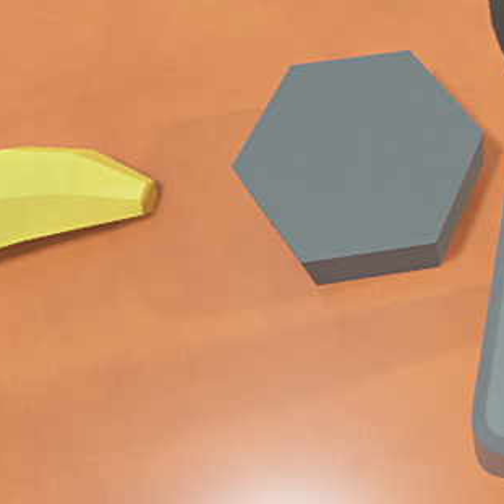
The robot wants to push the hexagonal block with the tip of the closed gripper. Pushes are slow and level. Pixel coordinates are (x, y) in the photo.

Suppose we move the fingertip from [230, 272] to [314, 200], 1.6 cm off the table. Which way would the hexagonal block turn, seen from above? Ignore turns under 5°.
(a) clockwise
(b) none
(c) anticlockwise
b
